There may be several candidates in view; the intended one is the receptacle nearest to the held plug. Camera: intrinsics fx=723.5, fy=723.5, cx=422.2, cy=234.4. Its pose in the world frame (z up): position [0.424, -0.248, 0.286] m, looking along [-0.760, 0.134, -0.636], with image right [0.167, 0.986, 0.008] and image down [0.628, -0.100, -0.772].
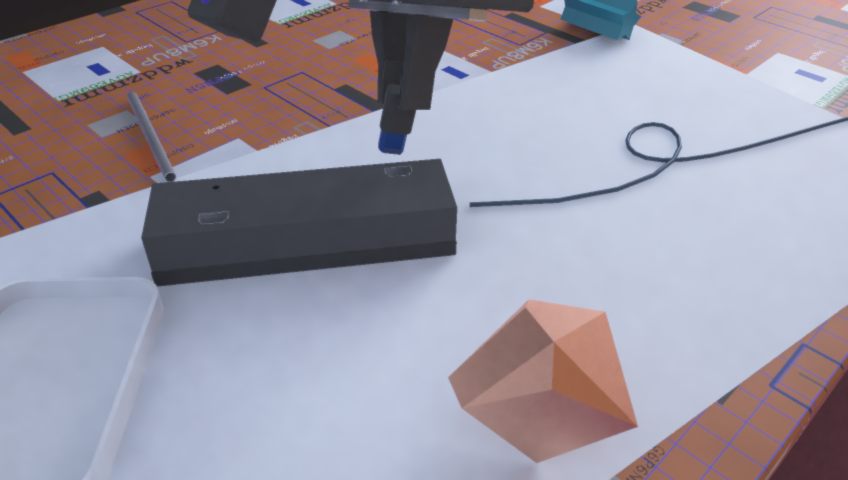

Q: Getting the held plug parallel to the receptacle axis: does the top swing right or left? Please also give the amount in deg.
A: Left, 11 degrees
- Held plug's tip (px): (390, 150)

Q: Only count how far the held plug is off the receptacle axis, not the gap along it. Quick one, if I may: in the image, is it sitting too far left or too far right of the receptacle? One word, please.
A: left

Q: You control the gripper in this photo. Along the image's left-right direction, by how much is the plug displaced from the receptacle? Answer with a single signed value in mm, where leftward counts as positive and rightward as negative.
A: +4.5 mm

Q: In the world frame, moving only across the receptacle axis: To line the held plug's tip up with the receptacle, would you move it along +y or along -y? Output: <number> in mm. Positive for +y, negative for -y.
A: 3.9

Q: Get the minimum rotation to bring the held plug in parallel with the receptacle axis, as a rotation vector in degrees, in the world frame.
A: [11, -2, 0]

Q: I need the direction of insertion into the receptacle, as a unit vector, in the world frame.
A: [0.00, 0.00, -1.00]

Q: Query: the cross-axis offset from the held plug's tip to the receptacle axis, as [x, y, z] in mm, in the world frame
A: [4.9, 3.9, 0.0]
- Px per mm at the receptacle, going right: 1.6
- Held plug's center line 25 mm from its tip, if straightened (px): (389, 113)
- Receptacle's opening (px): (398, 171)
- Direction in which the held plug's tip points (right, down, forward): [-0.21, 0.76, 0.62]
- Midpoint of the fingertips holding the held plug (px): (403, 106)

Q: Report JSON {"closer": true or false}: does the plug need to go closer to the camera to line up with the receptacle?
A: {"closer": true}

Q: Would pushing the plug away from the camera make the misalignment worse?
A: Yes
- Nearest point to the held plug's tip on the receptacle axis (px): (398, 154)
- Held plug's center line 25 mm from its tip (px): (398, 114)
